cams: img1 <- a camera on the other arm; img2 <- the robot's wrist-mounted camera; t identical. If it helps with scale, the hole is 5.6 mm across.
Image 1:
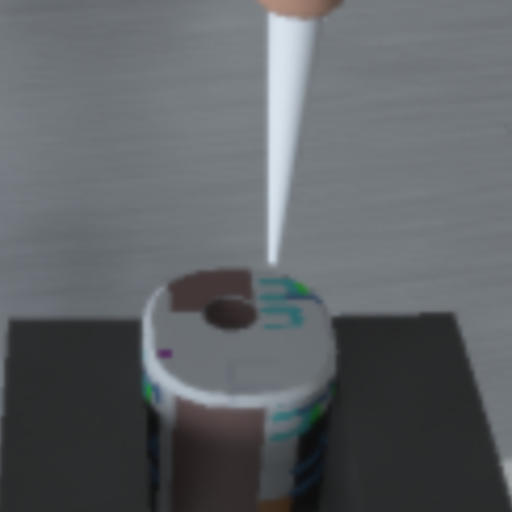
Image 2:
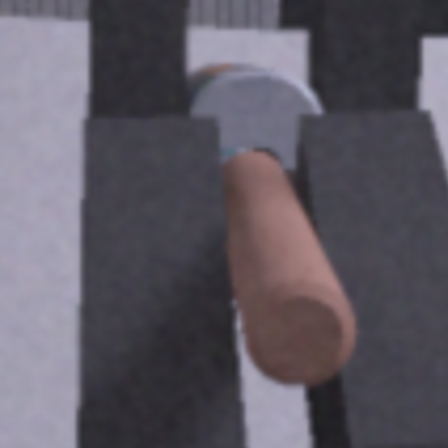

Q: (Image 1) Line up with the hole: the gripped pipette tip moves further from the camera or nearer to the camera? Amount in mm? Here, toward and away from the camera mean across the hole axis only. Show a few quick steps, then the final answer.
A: Tip at (273, 261), hole at (230, 313)
Gap along the axis ≈ 8.3 mm
Pushed straight in, it lands at (268, 328)
Its miss has a component of 12.6 px nearer to the camera
Scale that way ≈ 6.27 px/mm
Offset = 12.6 / 6.27 = 2.0 mm
=> Further, 2.0 mm

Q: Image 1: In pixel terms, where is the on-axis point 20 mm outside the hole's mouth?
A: (239, 145)

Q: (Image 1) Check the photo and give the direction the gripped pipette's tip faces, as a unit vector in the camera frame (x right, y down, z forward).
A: [-0.03, 0.92, 0.38]

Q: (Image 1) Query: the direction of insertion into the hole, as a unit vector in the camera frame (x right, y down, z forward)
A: [0.00, 0.90, 0.43]

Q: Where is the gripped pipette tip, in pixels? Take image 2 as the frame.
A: (239, 154)

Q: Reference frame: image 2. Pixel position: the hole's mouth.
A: (261, 167)

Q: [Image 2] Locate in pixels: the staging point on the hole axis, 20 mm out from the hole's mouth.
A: (275, 180)

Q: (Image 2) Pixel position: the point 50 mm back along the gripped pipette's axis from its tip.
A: (261, 217)

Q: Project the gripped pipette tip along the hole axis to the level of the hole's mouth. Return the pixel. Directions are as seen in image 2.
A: (235, 149)
